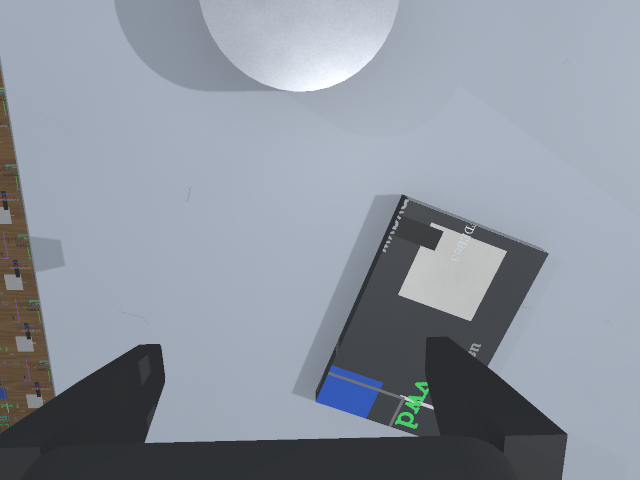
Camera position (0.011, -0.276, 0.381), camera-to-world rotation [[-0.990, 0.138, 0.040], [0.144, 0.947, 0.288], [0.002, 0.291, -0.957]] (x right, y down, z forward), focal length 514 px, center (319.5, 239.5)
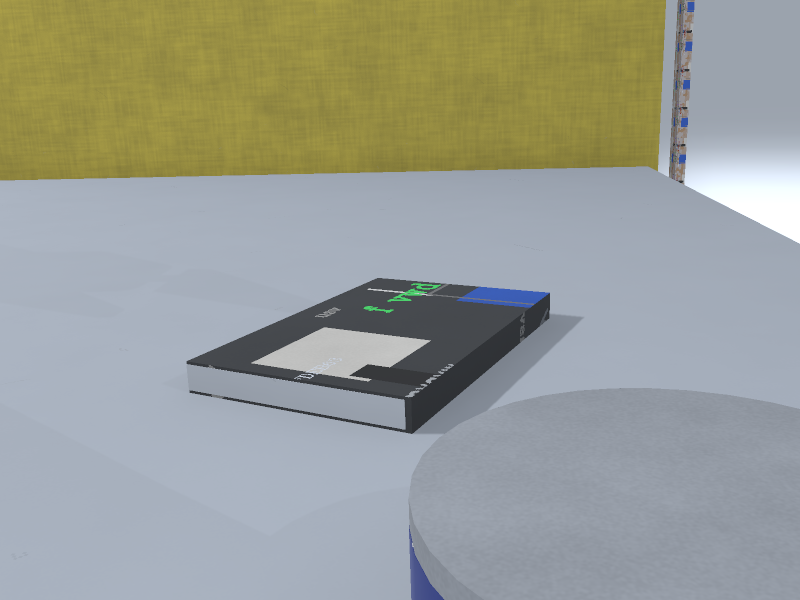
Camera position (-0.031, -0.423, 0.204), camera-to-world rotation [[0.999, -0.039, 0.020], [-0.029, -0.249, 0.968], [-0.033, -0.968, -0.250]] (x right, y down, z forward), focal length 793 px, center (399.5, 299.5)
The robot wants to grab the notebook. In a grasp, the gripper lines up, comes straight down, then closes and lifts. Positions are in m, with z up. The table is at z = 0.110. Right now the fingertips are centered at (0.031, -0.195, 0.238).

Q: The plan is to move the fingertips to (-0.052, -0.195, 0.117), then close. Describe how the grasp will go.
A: It slips out as the fingers close.

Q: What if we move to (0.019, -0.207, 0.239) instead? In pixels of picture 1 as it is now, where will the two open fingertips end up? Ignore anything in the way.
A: (191, 324) and (460, 317)

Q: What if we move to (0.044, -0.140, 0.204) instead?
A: (186, 442) and (387, 437)

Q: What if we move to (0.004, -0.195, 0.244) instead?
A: (245, 361) and (520, 354)

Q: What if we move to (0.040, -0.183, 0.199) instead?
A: (175, 341) and (384, 335)

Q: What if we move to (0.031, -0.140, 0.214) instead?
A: (213, 455) and (425, 450)

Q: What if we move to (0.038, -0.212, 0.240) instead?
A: (125, 319) and (398, 312)

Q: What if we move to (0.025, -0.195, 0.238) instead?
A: (182, 359) and (445, 353)
